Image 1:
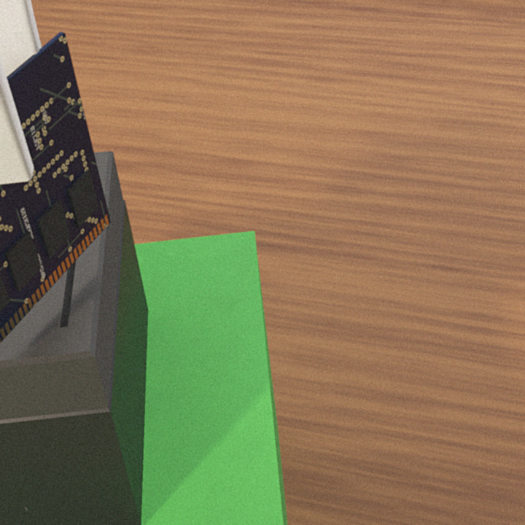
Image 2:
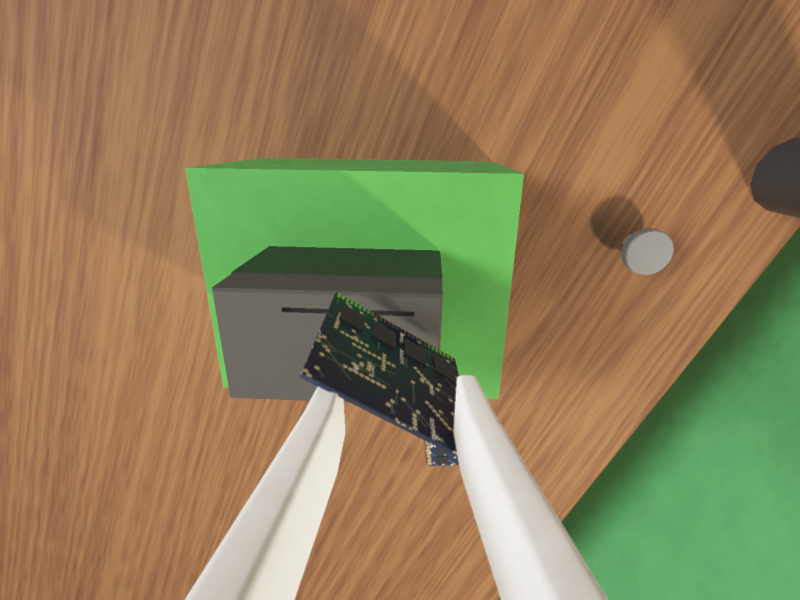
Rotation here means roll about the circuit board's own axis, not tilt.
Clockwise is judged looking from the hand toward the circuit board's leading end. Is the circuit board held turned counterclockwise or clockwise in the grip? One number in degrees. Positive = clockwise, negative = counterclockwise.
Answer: +31
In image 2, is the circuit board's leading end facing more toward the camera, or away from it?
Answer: Away
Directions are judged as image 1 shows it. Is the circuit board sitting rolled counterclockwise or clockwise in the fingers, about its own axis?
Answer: Clockwise
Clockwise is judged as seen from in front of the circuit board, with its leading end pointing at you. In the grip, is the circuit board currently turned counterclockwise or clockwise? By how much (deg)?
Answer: 31° counterclockwise
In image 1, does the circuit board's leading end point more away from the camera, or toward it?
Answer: Away
